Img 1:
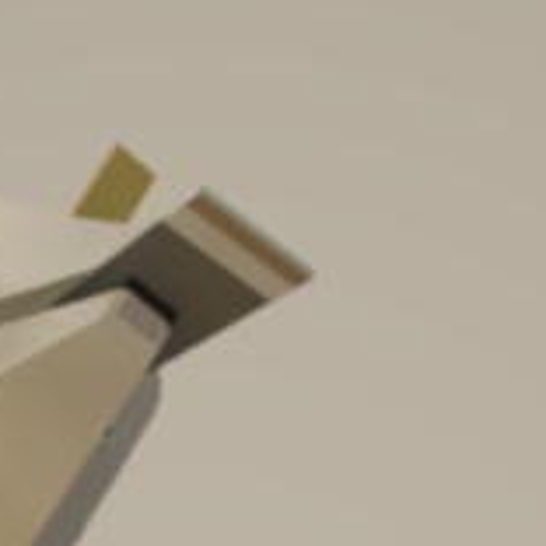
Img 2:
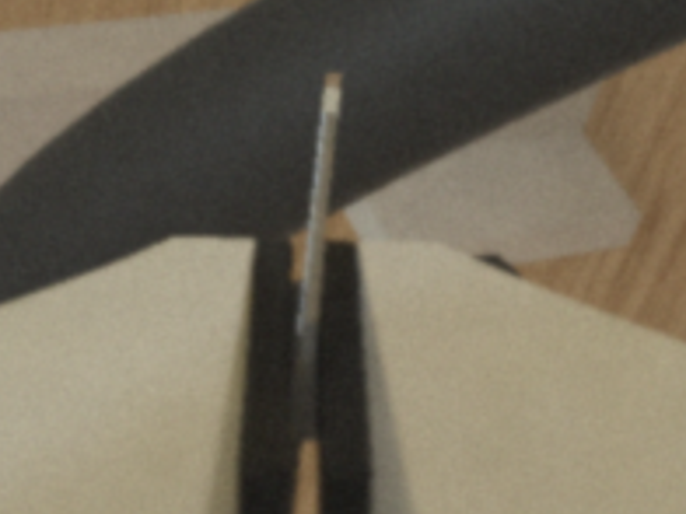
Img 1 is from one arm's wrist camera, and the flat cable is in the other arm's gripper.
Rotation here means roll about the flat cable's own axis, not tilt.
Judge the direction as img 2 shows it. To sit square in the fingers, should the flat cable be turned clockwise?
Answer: no
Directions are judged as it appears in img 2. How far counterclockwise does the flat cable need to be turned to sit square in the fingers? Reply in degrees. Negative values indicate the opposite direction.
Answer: +4.8
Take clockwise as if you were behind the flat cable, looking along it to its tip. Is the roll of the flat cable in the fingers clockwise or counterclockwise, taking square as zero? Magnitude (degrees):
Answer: clockwise, 4.8 deg
